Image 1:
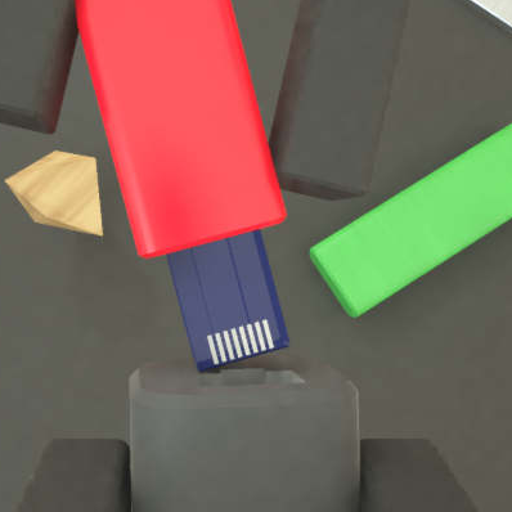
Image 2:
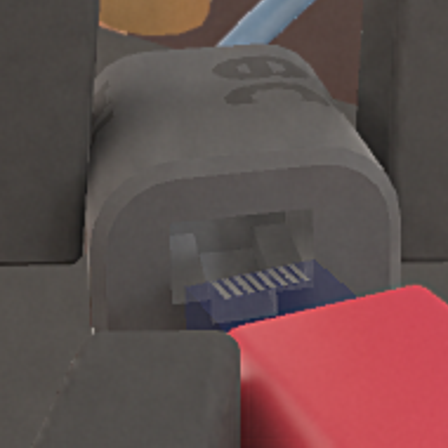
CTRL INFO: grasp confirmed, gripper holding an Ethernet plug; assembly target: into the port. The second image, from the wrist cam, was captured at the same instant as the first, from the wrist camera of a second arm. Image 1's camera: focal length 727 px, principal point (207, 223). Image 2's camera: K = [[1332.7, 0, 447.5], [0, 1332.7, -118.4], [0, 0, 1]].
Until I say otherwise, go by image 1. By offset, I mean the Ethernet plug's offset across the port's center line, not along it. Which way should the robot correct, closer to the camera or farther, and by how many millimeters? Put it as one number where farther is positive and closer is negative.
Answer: -3.8 mm
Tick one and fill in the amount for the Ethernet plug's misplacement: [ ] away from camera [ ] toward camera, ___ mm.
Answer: Away from camera, 3.8 mm
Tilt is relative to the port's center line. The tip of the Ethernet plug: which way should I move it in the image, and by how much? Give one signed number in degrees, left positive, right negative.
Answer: 14°
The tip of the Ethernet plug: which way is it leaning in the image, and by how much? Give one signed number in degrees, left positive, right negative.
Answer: -14°
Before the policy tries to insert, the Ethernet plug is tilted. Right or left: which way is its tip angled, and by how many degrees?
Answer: Right, 14 degrees
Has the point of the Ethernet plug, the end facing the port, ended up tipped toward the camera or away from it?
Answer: Away from it
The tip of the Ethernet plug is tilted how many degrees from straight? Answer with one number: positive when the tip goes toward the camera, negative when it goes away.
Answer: -2°
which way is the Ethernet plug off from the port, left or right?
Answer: left
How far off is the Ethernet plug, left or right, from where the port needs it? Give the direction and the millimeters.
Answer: 0.8 mm left
